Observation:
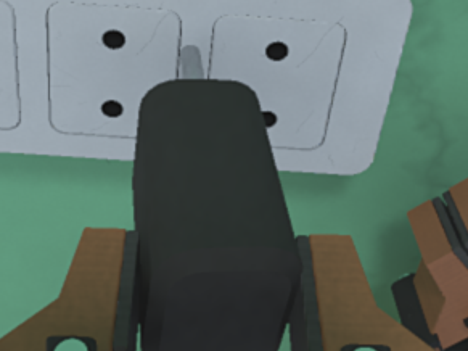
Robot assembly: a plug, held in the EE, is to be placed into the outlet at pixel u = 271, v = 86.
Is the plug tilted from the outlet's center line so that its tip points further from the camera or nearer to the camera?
Nearer
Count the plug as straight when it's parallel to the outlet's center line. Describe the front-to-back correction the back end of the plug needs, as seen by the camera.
Leaning toward the camera
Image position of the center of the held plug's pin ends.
[184, 85]
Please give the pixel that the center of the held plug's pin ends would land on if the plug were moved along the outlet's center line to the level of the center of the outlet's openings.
[185, 81]
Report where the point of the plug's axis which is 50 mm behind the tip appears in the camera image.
[213, 282]
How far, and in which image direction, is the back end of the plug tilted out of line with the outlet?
6.9° to the right
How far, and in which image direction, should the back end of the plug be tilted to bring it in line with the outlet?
6.9° to the left
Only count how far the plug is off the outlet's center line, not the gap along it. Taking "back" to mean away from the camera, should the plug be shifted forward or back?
back
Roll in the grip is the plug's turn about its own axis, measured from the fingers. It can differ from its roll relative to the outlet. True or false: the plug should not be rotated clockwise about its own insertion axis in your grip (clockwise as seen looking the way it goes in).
True
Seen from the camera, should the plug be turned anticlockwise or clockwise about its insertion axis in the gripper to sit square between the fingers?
Anticlockwise
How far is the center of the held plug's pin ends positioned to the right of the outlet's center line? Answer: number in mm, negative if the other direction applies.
-19
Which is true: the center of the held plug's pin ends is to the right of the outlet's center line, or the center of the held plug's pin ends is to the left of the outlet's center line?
Left
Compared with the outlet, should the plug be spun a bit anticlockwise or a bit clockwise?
anticlockwise
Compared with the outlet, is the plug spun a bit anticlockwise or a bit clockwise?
clockwise
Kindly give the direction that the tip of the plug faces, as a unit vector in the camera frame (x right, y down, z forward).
[-0.12, -0.57, 0.81]
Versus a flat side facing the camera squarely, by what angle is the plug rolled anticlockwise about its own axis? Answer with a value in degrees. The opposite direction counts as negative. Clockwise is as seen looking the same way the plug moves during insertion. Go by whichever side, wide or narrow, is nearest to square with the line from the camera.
-12.6
